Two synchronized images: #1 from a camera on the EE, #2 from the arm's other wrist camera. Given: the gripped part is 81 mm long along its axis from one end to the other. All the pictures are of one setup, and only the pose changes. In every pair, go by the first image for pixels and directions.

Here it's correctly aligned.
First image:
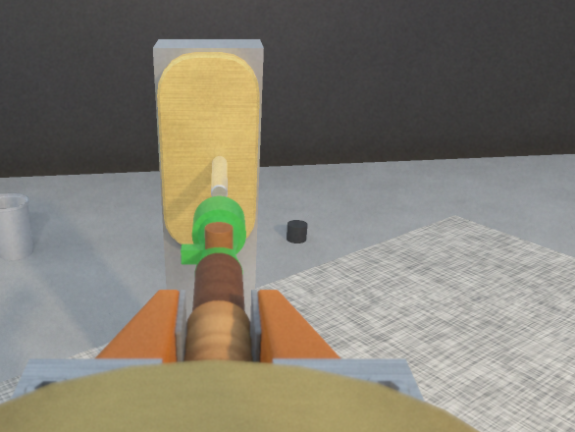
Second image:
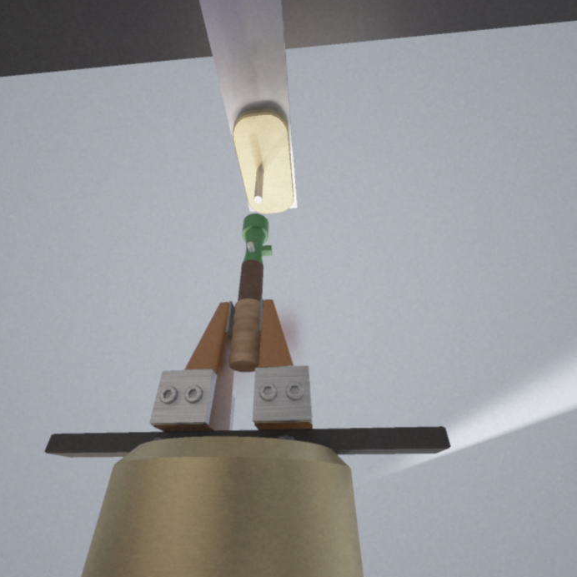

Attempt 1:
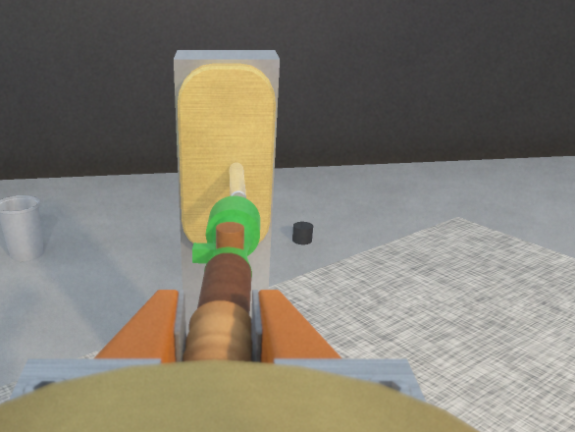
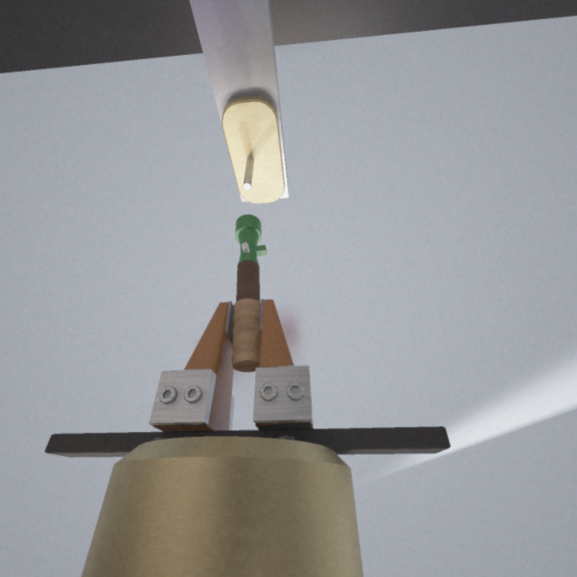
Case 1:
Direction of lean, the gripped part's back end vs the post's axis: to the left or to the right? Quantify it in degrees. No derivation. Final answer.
Left, 4°

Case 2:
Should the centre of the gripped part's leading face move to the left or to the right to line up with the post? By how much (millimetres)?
Right, 1 mm

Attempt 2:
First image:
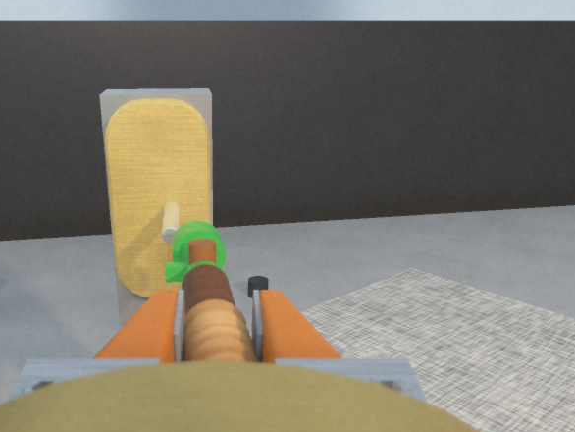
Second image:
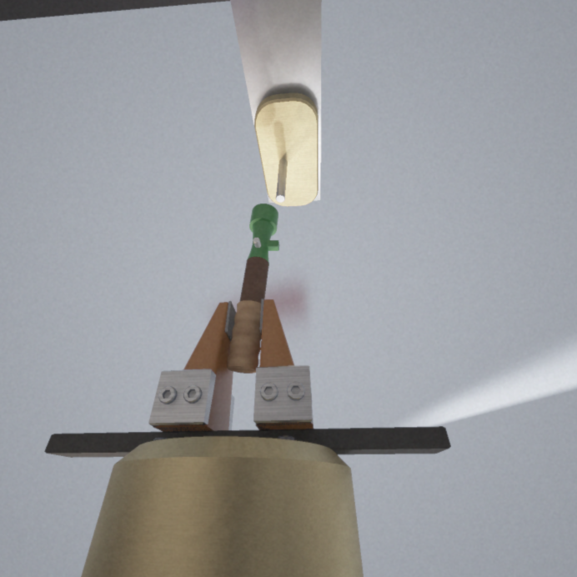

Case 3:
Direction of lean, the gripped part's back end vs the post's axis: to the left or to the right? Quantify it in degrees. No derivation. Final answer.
Right, 2°

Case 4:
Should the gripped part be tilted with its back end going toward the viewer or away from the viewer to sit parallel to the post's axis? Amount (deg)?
Away, 1°

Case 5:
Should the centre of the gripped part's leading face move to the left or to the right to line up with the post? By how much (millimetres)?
Left, 7 mm

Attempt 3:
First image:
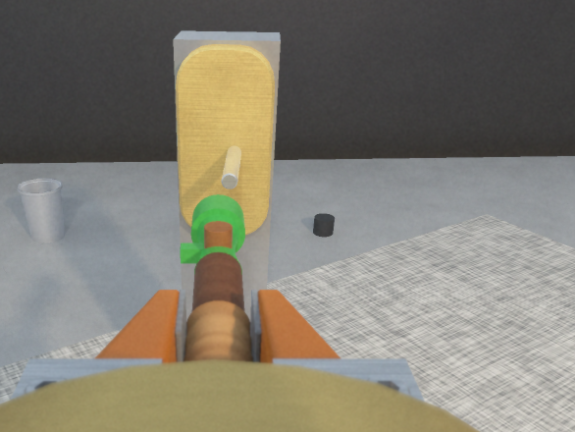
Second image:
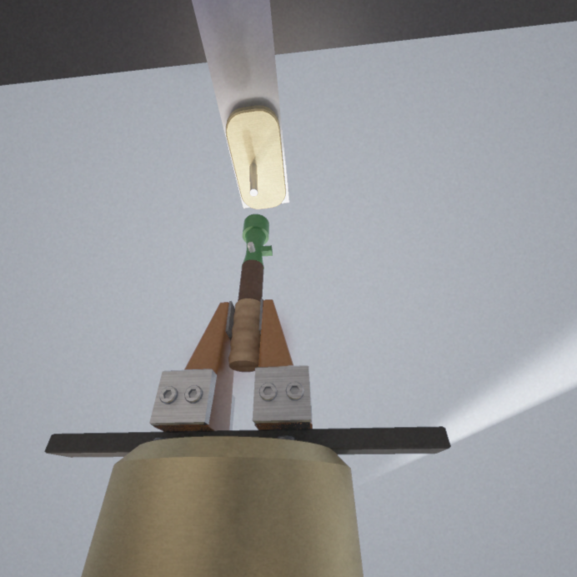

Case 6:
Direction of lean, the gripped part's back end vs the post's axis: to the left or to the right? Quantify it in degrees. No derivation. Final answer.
Right, 4°

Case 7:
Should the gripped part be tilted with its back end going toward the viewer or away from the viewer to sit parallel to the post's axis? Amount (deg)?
Away, 1°

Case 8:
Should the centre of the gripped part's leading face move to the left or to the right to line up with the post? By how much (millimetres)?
Right, 1 mm

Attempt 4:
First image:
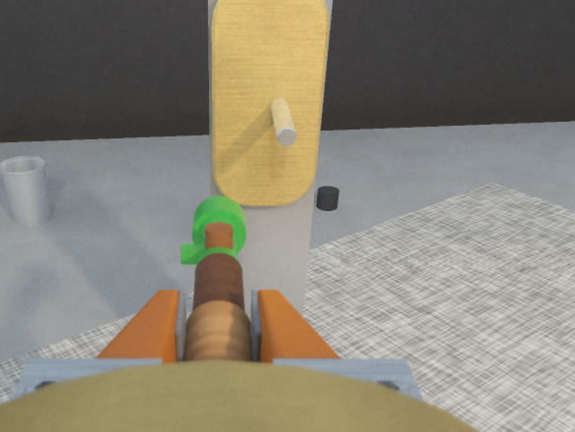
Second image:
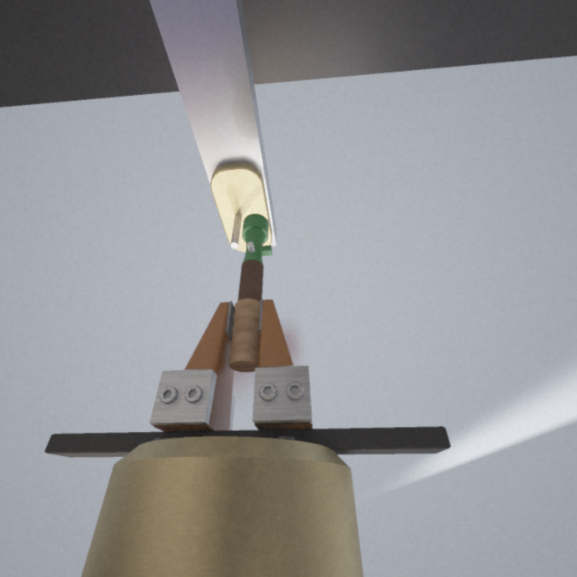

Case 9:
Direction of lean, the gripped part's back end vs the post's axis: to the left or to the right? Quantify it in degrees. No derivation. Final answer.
Right, 1°

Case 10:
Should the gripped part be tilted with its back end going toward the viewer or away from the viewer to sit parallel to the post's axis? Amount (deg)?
Away, 2°

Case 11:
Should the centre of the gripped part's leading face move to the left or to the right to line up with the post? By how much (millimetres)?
Right, 19 mm

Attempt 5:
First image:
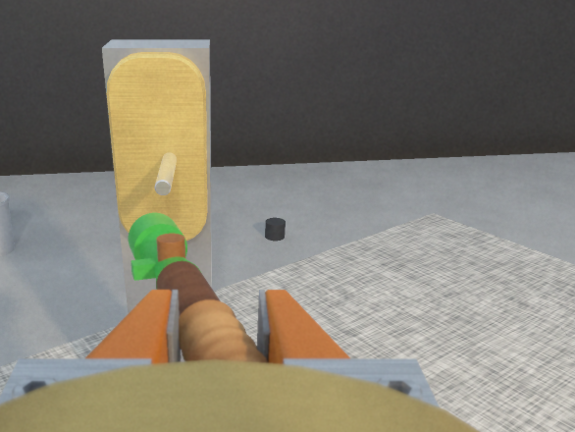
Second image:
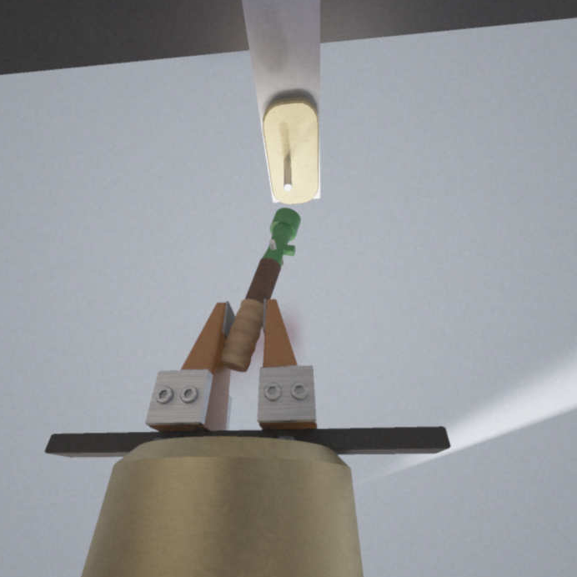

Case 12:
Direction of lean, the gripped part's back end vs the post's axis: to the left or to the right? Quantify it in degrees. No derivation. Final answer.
Right, 15°

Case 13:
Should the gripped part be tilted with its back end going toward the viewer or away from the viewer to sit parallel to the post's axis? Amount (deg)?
Away, 9°

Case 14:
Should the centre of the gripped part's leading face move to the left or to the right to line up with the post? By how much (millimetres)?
Left, 1 mm
